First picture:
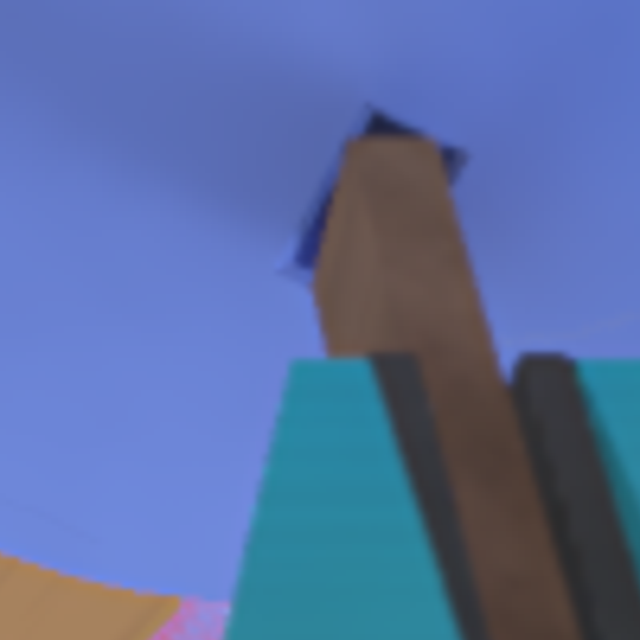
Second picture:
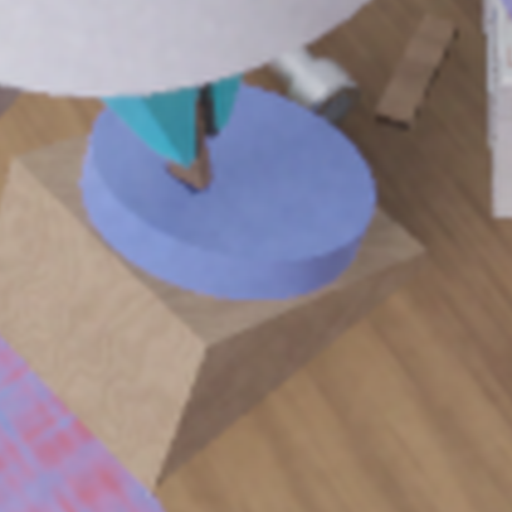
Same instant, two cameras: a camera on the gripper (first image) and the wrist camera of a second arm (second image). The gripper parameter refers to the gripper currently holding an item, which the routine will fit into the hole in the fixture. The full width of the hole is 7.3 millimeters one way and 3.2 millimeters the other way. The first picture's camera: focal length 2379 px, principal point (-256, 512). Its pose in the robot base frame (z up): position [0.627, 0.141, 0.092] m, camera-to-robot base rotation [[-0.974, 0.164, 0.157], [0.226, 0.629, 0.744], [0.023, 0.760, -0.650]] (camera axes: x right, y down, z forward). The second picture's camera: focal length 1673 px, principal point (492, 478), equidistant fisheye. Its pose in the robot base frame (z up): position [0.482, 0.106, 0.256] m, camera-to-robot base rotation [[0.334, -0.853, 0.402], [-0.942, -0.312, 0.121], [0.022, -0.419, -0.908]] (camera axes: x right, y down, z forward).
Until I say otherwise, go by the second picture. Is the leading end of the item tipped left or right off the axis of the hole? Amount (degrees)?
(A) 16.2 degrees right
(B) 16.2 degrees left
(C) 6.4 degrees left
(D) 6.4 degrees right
A
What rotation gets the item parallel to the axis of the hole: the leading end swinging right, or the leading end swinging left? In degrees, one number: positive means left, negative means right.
16.2
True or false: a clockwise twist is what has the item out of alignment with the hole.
False
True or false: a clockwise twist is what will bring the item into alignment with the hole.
True
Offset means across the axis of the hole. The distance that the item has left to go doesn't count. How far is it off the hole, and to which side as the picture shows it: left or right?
1 mm to the right
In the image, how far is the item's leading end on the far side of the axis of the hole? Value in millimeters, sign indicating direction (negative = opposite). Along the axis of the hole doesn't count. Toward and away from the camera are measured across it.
-1
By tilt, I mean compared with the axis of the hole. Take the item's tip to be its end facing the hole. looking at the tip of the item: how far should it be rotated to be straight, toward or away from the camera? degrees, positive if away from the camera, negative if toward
-19.6°
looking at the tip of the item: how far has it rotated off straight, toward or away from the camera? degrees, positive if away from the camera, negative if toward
+19.6°
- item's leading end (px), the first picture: (370, 214)
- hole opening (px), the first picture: (368, 214)
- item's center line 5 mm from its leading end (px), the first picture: (396, 314)
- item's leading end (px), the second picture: (191, 175)
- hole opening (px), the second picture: (187, 178)
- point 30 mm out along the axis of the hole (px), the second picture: (231, 31)
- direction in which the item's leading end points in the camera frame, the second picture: [-0.03, 0.44, 0.90]
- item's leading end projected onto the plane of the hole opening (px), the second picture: (190, 180)
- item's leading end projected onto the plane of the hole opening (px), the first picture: (378, 197)
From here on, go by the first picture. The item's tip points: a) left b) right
a
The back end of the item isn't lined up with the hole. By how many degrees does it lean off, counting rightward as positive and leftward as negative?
+25.0°
